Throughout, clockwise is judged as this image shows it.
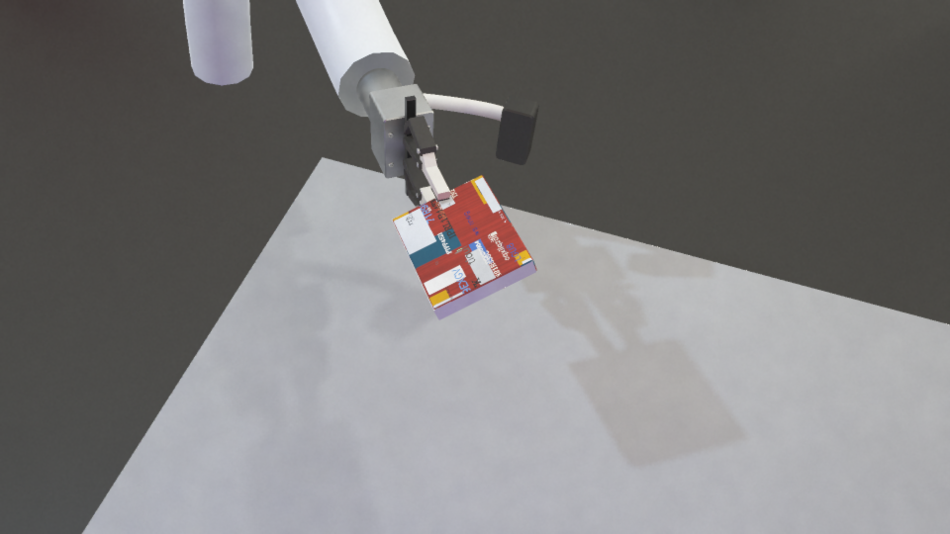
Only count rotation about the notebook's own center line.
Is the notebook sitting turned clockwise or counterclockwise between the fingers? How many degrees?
20° counterclockwise
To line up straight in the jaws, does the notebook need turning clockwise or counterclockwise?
Clockwise
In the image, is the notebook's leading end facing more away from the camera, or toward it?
Toward
